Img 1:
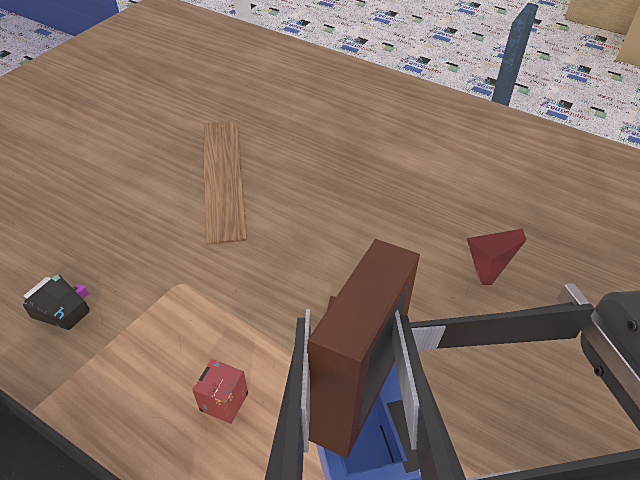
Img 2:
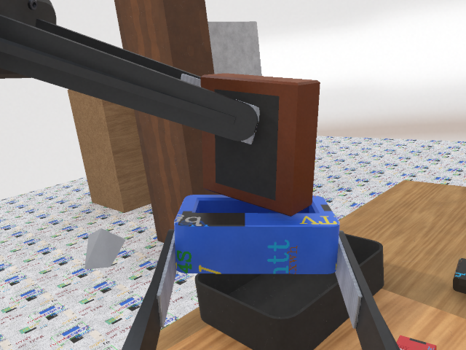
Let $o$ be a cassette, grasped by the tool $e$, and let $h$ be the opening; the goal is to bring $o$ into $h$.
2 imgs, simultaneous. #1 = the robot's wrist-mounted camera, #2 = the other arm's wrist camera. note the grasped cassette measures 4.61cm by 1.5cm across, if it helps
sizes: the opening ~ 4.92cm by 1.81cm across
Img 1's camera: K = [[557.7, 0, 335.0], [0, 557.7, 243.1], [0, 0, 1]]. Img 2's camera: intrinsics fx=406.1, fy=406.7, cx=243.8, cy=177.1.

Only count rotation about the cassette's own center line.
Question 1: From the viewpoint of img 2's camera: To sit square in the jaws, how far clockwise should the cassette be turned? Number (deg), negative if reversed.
-27
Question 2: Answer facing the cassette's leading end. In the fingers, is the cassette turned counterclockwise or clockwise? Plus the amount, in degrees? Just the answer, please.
Counterclockwise, 27°
